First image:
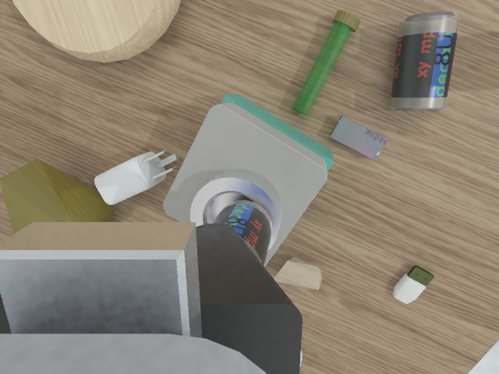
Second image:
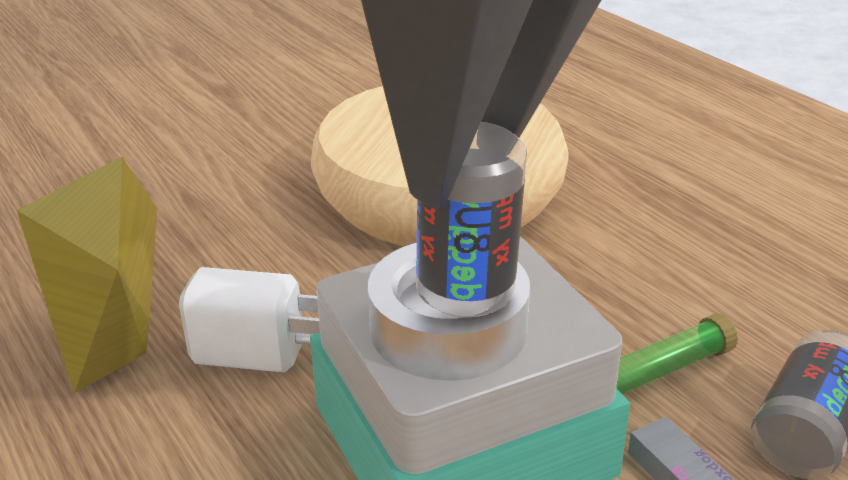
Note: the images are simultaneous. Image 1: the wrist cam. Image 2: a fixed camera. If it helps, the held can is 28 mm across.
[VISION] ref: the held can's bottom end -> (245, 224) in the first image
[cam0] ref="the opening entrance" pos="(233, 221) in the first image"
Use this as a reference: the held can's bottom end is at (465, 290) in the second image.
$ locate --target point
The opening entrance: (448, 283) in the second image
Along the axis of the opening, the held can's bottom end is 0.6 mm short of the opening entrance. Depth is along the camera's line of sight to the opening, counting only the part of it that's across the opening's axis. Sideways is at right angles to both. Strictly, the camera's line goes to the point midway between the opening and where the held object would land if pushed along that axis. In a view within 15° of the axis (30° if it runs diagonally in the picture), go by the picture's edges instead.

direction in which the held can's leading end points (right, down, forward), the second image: [-0.02, 0.83, 0.56]
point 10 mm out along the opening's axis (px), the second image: (448, 254)
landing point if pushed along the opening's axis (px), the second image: (465, 292)
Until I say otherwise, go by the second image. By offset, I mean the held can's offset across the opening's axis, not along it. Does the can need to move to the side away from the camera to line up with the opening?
Yes
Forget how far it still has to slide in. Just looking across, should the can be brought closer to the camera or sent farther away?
farther away
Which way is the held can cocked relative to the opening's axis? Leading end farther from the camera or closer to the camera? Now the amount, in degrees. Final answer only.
1° farther
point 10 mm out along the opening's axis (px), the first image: (227, 230)
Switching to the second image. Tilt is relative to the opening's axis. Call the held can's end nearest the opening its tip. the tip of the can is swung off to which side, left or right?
left
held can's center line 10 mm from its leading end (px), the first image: (241, 233)
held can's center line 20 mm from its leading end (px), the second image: (468, 232)
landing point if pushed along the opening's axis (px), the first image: (245, 224)
